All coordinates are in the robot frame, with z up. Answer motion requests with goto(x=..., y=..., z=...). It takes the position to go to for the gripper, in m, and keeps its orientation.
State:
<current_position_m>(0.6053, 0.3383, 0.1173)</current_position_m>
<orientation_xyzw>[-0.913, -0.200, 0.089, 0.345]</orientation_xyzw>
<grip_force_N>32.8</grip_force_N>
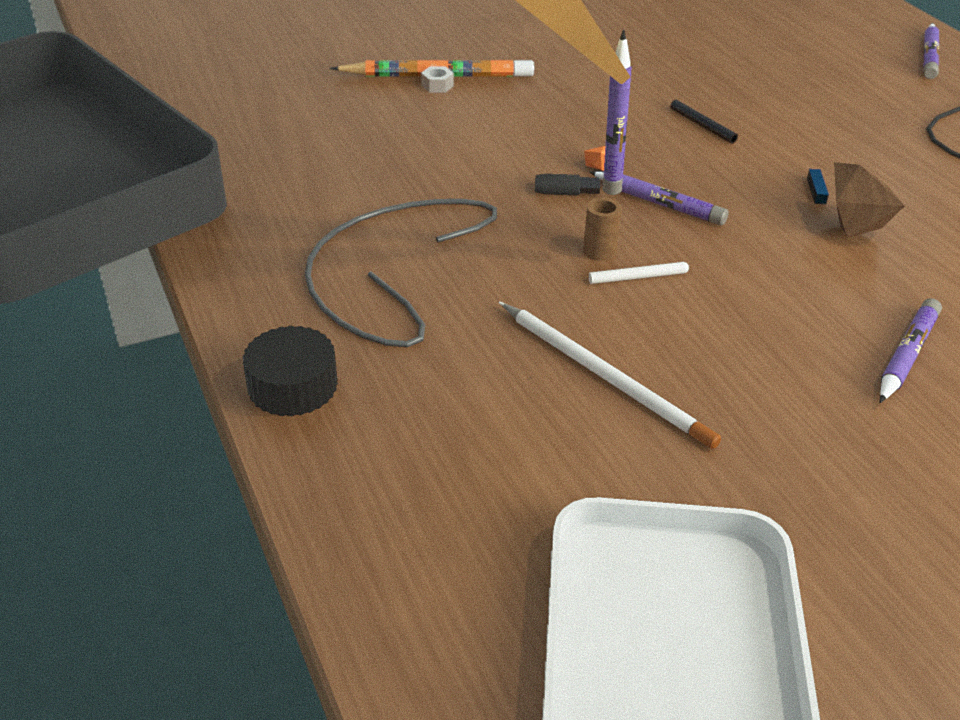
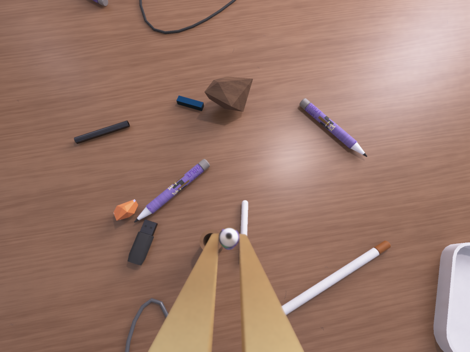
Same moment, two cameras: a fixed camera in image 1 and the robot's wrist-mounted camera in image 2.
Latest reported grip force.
32.8 N

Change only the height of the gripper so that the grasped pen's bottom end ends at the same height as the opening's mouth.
goto(x=0.6053, y=0.3383, z=0.0972)

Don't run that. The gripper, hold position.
goto(x=0.6053, y=0.3383, z=0.1173)
